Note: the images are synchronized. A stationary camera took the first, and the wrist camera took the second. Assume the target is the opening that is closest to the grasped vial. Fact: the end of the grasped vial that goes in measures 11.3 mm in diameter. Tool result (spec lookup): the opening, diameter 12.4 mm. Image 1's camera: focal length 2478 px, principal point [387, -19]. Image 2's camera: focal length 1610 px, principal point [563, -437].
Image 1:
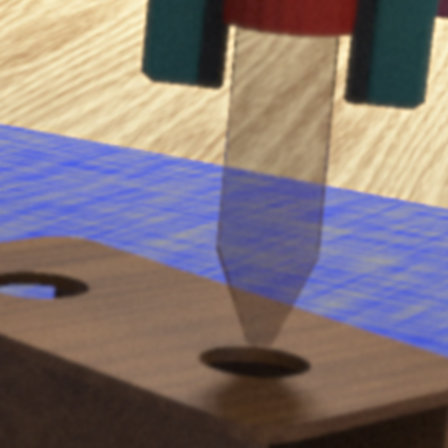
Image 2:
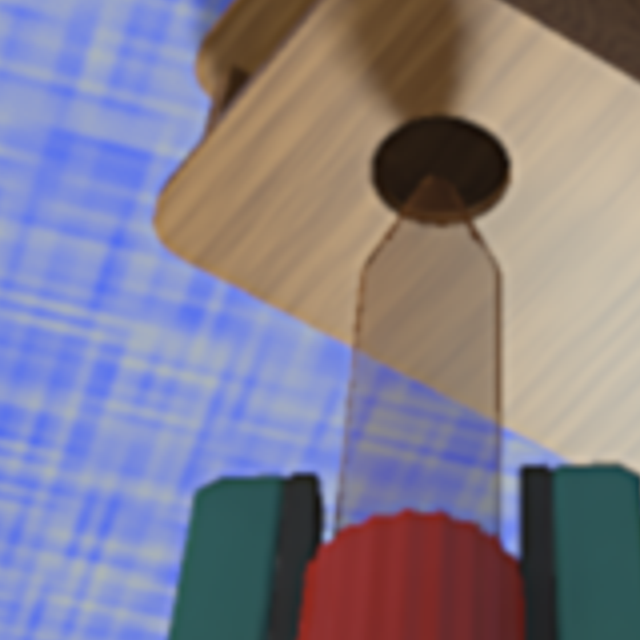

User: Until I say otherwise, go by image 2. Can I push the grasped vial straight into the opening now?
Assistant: Yes. It's lined up and straight, so push it straight in.
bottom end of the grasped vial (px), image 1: [259, 342]
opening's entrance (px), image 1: [254, 361]
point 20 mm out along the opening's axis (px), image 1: [271, 182]
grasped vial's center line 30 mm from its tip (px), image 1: [284, 71]
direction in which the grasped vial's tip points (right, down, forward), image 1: [-0.10, 0.99, 0.12]
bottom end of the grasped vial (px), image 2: [436, 189]
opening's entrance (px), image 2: [441, 171]
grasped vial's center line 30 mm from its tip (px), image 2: [418, 515]
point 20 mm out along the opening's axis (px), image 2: [430, 365]
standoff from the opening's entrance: 2.2 mm
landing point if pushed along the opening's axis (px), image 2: [437, 171]
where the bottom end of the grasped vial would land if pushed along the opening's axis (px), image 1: [257, 362]
